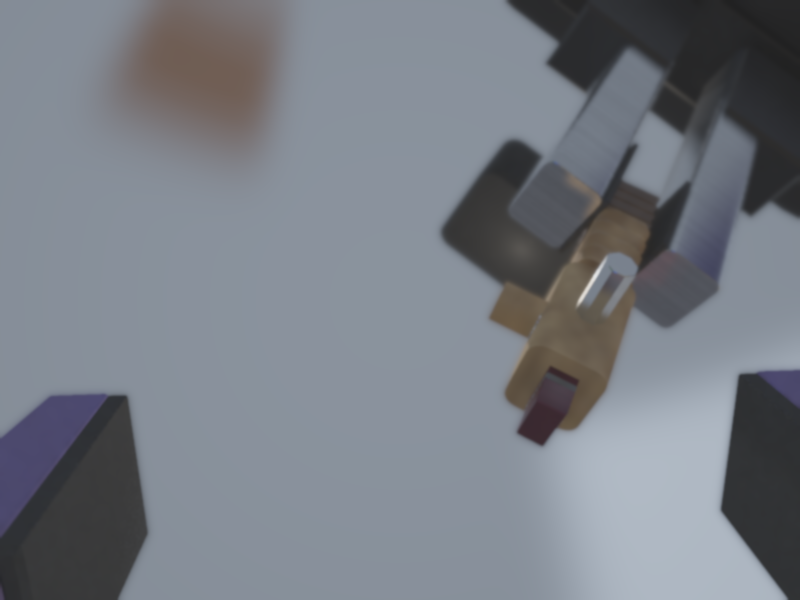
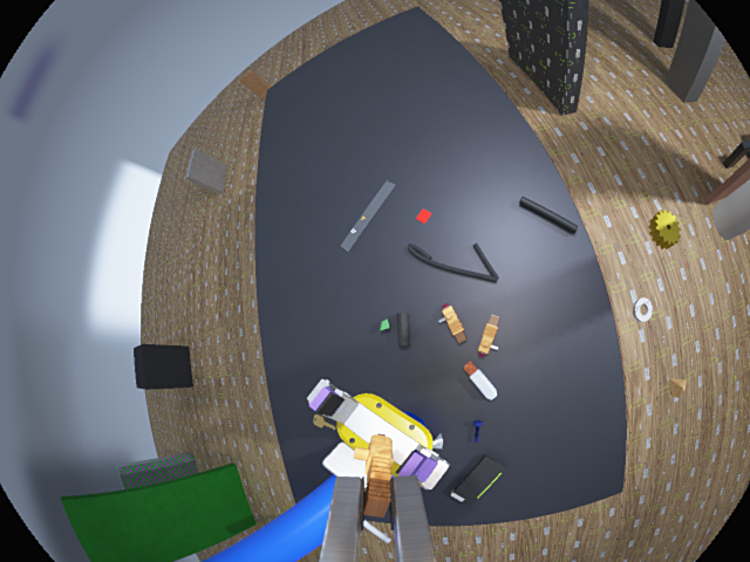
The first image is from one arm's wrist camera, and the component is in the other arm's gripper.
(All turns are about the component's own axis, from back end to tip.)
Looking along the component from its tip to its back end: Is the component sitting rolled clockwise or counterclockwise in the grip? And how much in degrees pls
Counterclockwise, 12 degrees

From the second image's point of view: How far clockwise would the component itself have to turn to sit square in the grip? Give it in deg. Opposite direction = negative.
-12

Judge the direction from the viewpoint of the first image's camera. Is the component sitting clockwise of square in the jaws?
No

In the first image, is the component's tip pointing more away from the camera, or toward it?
Toward

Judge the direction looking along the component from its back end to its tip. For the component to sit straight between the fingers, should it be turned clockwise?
No
